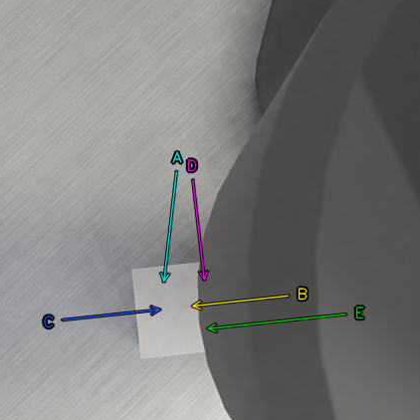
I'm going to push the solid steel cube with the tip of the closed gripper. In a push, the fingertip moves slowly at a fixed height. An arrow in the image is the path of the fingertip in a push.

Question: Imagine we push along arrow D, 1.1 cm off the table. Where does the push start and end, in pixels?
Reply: From [192, 179] to [204, 279]

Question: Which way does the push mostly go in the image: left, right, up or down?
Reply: down

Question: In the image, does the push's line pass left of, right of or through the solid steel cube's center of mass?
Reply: Right of it

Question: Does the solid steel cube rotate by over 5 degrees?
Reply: Yes.
